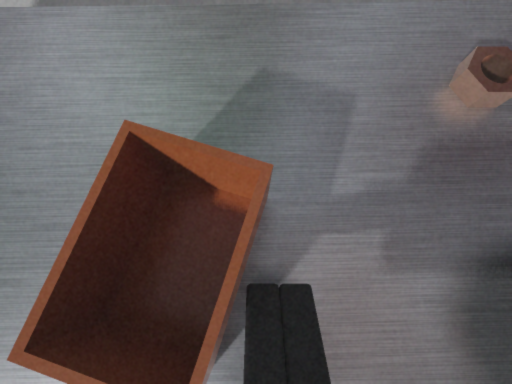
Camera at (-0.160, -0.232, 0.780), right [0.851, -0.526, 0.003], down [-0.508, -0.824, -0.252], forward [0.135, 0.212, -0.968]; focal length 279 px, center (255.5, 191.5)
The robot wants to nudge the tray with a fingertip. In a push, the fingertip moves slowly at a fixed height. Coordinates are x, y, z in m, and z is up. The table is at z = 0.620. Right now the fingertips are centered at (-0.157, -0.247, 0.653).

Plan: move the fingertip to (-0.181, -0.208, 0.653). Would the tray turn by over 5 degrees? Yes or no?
Yes
